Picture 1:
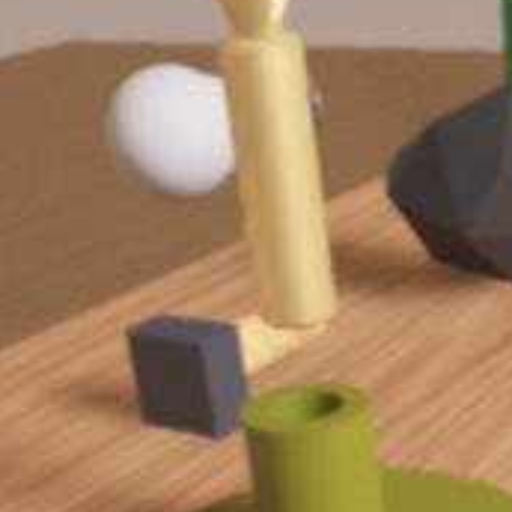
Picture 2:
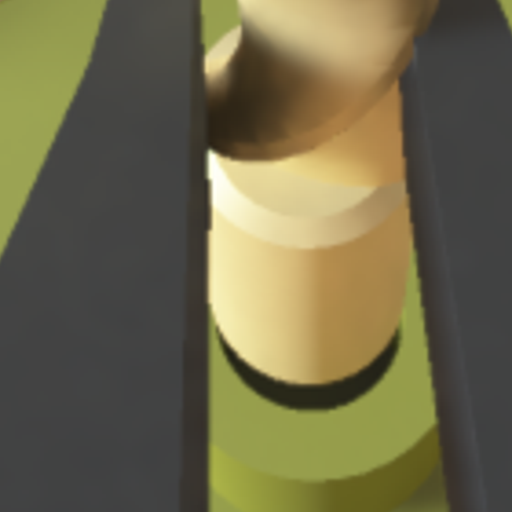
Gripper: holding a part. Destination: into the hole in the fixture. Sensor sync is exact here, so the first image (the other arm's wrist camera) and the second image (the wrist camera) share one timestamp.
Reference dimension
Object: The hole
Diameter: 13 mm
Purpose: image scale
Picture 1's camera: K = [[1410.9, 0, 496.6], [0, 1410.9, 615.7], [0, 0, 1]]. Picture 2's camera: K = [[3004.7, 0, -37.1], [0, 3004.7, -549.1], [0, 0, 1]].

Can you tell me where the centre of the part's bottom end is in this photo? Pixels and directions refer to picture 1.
(298, 320)
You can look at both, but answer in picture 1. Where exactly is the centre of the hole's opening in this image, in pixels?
(305, 405)
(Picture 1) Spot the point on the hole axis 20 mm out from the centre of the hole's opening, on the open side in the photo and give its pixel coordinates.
(288, 289)
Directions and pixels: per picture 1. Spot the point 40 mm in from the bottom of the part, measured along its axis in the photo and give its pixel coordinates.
(260, 60)
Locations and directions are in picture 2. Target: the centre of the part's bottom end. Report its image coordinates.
(306, 286)
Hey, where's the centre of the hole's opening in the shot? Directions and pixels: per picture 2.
(308, 314)
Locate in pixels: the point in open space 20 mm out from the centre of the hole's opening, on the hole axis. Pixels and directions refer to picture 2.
(306, 254)
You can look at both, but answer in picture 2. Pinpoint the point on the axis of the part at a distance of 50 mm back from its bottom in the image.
(303, 87)
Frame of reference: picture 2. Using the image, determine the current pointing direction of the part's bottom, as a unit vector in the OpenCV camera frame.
[0.10, 0.44, 0.89]
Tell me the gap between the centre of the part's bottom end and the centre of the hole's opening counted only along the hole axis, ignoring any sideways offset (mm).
14.6 mm
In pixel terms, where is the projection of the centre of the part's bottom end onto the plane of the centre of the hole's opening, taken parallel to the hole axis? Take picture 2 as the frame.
(308, 328)
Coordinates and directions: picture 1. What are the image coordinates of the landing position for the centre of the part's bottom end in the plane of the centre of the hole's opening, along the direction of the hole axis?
(309, 404)
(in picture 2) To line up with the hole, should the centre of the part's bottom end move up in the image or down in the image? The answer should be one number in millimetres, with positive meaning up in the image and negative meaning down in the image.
1.0
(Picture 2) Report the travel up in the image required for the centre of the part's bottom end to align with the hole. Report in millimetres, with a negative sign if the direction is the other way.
1.0
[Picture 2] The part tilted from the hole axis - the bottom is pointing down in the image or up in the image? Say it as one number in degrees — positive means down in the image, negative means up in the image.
0
